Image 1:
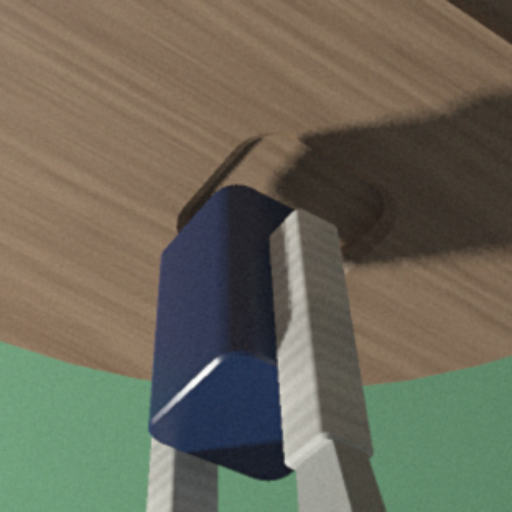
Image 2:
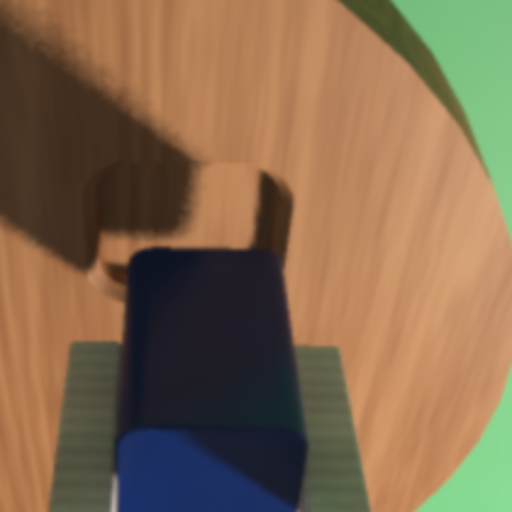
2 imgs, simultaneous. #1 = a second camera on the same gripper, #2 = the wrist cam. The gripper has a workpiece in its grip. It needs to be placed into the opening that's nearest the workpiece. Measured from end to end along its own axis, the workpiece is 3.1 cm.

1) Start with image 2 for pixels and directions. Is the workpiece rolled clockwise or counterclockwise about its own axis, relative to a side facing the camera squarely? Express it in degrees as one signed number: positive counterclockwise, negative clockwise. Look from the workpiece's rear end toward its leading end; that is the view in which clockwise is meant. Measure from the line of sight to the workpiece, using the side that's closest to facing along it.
-4
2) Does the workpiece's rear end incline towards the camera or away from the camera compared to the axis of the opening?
Towards
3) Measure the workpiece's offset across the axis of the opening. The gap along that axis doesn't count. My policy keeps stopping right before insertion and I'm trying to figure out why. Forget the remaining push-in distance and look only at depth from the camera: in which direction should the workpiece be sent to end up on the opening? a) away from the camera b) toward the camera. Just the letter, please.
b
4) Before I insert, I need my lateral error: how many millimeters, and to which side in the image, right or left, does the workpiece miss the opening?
2.5 mm, right
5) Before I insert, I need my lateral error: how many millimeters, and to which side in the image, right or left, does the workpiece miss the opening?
2.5 mm, right
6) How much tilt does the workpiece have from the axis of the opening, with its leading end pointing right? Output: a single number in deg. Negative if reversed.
-1
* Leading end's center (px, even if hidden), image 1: x=248, y=248
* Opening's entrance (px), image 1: x=285, y=221
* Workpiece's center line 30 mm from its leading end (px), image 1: x=255, y=415
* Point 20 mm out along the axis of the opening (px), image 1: x=287, y=311
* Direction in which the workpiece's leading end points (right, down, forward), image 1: [0.01, -0.56, 0.83]
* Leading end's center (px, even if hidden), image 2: x=202, y=302
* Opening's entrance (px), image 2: x=186, y=239
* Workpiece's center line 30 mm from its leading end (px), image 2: x=208, y=479
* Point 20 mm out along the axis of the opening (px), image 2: x=185, y=345
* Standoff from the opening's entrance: 7.7 mm
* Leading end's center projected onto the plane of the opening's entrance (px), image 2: x=202, y=264
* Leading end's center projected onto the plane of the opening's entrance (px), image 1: x=249, y=216
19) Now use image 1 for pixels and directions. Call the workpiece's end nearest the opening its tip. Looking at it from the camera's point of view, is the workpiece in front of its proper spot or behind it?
front
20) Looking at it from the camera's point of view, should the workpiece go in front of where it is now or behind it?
behind
